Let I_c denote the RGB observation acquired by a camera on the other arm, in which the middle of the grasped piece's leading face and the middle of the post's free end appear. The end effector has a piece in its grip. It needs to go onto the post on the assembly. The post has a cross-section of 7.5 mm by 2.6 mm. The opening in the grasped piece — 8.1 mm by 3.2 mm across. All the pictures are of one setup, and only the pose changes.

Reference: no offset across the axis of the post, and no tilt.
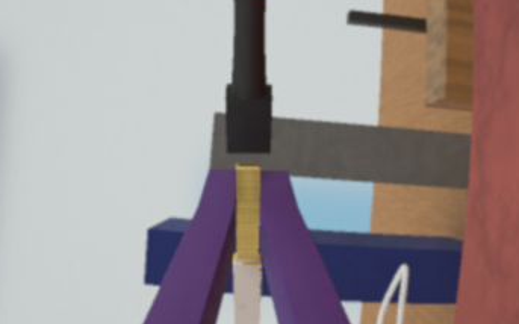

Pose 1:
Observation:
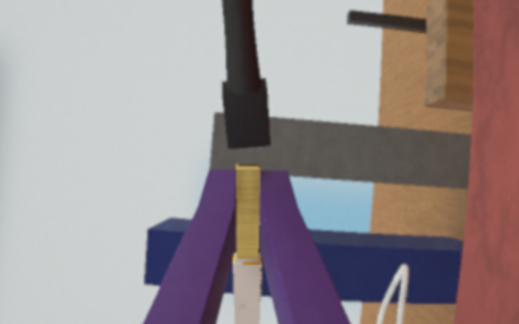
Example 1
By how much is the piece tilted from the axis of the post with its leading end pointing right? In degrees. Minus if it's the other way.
4

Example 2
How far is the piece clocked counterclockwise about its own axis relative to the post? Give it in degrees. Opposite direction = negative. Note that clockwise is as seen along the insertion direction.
3

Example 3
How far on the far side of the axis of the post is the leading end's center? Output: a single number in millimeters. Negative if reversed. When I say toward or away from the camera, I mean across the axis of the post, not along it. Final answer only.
3.3
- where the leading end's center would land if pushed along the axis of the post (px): (248, 158)

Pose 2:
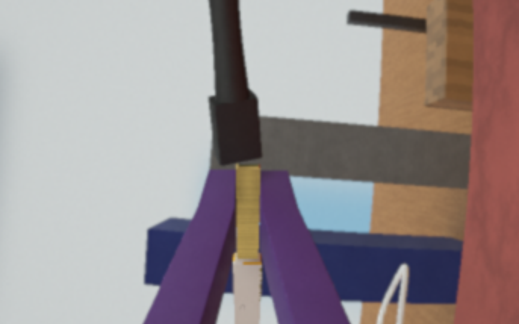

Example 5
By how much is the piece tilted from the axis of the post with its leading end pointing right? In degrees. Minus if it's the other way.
5

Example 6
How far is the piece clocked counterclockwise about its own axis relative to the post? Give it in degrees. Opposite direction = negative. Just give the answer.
17

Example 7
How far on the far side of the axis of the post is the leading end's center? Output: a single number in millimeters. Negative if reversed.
-1.9
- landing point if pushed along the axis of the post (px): (238, 169)

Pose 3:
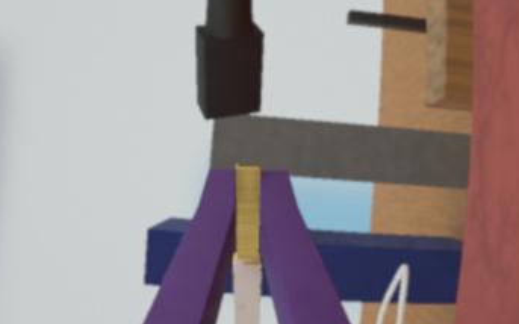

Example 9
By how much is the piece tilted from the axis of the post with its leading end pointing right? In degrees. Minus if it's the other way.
-1

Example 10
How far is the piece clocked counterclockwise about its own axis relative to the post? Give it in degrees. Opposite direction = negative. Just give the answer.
18

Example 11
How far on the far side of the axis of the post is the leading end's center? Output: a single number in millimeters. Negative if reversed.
-25.8
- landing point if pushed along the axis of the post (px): (230, 225)

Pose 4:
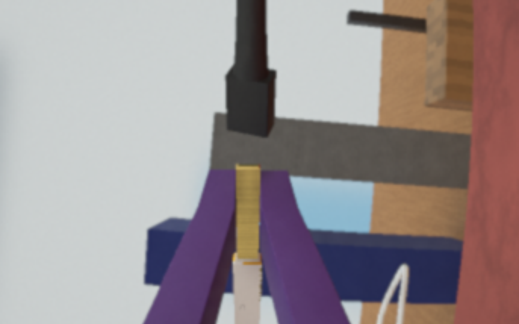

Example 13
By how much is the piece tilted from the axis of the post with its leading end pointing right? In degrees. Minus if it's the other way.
0

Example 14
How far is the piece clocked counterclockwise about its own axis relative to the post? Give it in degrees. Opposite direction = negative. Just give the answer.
-18

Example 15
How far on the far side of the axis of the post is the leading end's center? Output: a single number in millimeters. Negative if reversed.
5.2
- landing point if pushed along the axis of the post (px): (250, 155)

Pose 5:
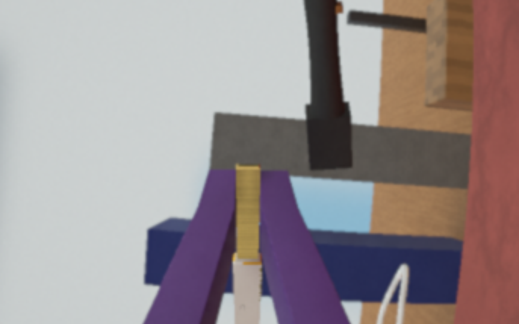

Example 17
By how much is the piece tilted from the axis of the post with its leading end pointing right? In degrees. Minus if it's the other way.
8

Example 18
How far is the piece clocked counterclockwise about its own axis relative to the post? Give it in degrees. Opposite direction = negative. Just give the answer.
-4

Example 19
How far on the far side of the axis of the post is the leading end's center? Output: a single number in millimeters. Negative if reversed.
2.6
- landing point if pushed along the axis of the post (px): (329, 165)

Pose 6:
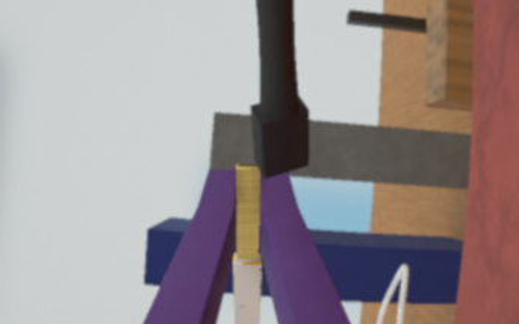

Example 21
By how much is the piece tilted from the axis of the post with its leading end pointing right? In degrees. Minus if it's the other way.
4

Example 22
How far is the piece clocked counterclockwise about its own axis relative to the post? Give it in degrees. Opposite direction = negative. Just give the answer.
19

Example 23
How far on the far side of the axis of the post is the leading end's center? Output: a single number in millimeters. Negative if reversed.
-14.0
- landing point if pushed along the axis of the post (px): (279, 197)

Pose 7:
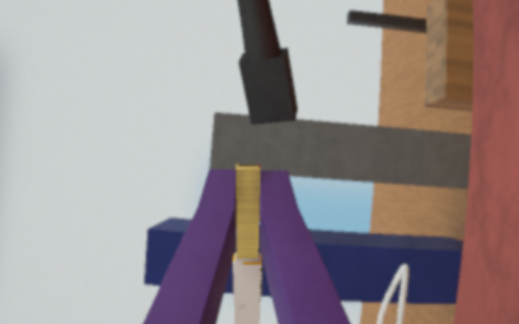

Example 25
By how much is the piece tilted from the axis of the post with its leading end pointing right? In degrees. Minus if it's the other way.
11

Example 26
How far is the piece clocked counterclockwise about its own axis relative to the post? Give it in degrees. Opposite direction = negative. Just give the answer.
-9

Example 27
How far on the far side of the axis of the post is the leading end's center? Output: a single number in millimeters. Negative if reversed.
-0.3
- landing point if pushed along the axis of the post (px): (272, 166)
